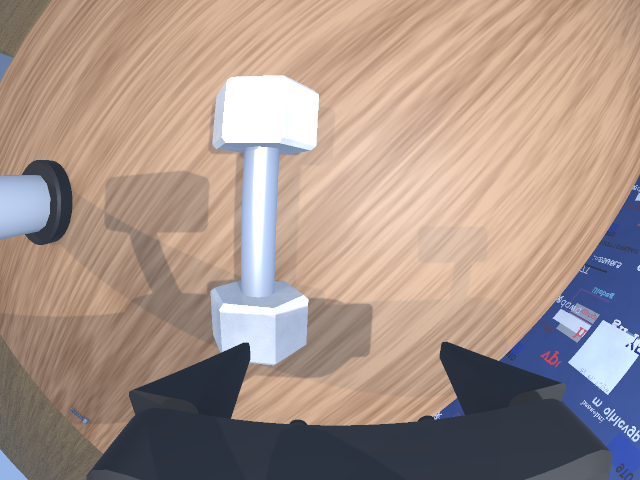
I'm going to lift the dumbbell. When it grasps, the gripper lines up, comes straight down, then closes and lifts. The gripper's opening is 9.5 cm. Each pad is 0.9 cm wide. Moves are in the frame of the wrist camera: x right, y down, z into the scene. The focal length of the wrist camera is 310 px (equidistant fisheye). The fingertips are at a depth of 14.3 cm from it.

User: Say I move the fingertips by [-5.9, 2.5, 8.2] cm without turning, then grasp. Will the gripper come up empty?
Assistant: Yes
